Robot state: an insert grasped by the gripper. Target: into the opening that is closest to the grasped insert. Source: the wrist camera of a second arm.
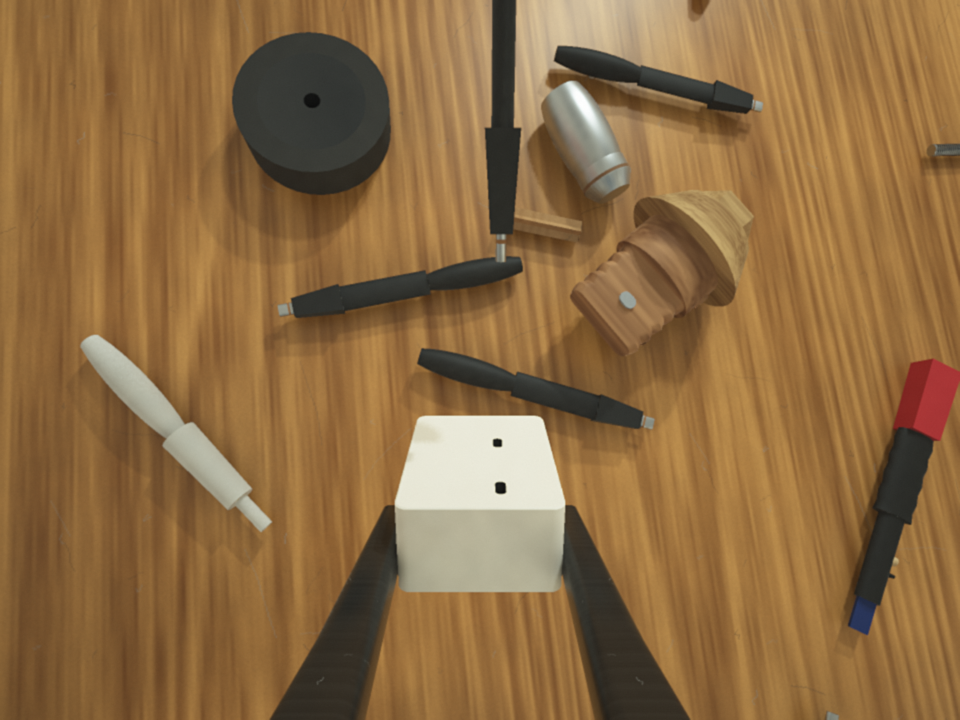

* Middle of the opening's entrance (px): [497, 442]
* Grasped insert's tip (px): [500, 260]
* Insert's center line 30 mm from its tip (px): [503, 68]
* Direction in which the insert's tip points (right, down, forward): [0.00, 0.95, 0.33]
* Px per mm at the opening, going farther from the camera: 2.1
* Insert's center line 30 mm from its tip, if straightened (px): [502, 70]
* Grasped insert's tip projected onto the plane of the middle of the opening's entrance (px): [498, 456]
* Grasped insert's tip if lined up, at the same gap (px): [499, 256]

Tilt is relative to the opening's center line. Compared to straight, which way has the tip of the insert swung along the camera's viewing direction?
Away from the camera

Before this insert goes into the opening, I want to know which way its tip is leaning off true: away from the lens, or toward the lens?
Away from the lens

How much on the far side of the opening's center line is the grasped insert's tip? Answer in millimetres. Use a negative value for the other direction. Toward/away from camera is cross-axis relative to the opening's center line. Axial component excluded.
-6.1

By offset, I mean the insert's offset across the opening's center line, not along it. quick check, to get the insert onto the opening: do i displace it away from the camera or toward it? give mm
away from the camera, 6.1 mm
